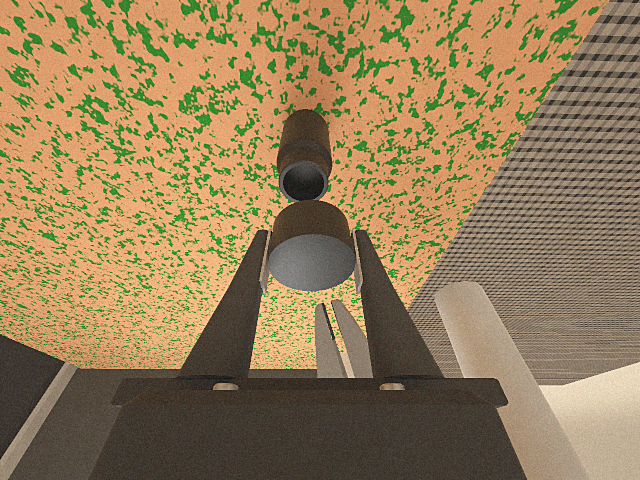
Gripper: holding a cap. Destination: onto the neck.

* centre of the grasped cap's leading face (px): [310, 231]
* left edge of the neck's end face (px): [279, 183]
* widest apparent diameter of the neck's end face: 48 px
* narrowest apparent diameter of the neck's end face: 42 px
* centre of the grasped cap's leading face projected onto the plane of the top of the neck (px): [311, 184]
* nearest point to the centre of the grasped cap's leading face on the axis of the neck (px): [301, 231]

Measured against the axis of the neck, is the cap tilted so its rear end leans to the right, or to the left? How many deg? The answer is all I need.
2° right
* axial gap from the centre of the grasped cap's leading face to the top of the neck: 38.4 mm

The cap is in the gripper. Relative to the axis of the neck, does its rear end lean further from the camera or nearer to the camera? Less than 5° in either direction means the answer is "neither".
neither
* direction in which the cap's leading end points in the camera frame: [-0.03, -0.71, 0.70]
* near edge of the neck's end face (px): [303, 161]
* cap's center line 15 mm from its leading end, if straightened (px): [310, 256]
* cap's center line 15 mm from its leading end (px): [311, 255]
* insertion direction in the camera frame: [-0.01, -0.74, 0.68]
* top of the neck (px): [303, 184]
